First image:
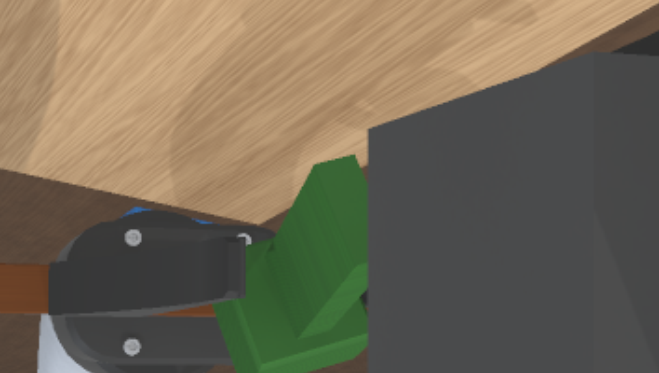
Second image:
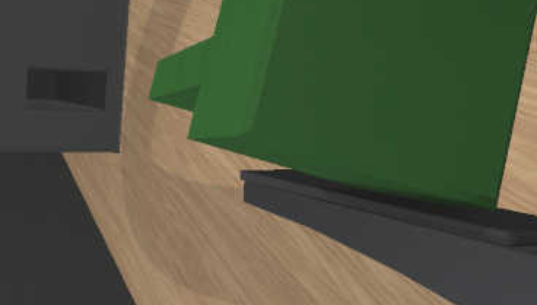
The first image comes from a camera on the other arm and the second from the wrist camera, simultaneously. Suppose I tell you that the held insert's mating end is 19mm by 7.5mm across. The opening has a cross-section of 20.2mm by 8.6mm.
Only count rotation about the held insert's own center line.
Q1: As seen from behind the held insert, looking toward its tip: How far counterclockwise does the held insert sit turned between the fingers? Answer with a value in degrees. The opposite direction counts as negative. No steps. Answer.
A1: -15

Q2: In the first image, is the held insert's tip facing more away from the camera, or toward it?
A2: Toward

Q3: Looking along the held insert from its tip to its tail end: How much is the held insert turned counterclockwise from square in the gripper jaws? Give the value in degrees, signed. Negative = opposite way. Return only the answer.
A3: 15

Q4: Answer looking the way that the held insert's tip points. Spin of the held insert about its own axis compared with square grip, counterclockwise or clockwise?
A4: Clockwise

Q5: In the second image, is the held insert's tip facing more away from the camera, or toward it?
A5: Away
